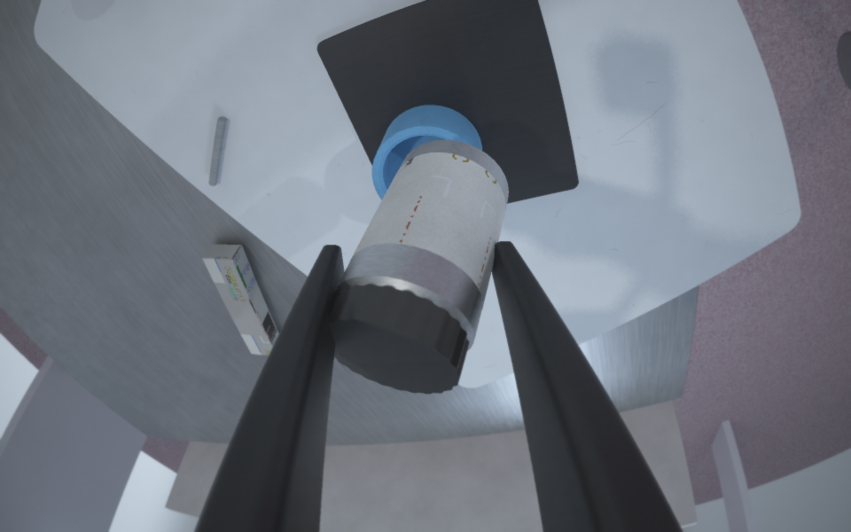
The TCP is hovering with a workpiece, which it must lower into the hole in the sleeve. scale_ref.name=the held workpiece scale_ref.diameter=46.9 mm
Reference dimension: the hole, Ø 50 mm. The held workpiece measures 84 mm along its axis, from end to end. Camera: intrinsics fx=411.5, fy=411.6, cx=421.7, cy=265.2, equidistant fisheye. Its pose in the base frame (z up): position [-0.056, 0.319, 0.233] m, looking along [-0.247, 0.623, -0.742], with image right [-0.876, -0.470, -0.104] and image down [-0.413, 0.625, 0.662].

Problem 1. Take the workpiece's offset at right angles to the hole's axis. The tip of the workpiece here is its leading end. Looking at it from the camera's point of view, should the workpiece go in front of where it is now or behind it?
behind

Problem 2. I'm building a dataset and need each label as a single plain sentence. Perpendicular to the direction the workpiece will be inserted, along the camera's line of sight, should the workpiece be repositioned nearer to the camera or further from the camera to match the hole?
It should be repositioned further from the camera.

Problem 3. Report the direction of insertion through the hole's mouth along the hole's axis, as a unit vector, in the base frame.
[0.00, 0.00, -1.00]

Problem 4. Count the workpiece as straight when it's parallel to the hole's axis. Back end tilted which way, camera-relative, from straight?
Away from the camera.

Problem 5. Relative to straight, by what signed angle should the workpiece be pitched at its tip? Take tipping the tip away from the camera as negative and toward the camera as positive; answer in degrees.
-11°

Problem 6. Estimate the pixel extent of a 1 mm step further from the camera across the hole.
1.6

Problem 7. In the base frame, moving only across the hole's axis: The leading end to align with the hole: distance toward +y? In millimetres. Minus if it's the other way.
28.6

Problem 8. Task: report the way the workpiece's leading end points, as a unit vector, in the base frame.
[-0.09, -0.23, -0.97]

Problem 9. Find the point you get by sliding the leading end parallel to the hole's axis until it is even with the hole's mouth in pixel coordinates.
(457, 140)

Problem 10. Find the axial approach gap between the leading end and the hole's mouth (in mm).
45.6 mm

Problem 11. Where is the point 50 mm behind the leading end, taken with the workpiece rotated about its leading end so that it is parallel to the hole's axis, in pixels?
(447, 261)

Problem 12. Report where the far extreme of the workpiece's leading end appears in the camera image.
(449, 218)

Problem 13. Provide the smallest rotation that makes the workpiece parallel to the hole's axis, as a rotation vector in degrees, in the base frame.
[13, -5, 0]

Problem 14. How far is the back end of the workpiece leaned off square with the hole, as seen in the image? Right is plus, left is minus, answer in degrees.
-10°

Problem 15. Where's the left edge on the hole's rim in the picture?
(382, 172)

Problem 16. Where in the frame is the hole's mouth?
(426, 178)

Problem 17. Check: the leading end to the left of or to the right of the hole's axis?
Right

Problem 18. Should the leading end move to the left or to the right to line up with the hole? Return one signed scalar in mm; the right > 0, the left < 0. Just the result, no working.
-13.3

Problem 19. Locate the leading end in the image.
(454, 183)
